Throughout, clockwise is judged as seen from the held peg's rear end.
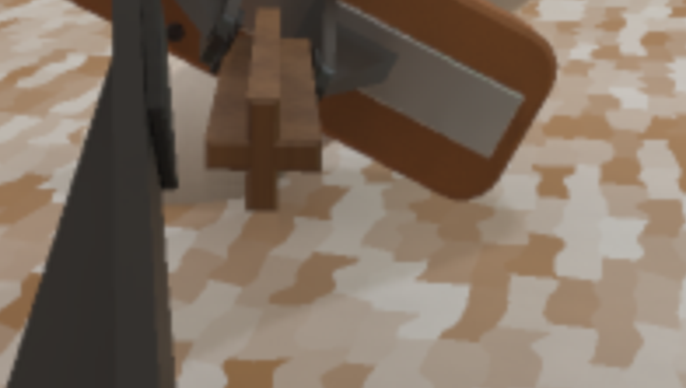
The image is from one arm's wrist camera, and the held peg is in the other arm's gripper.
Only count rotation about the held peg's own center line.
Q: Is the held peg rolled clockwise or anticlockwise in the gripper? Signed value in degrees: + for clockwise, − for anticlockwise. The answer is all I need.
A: 27
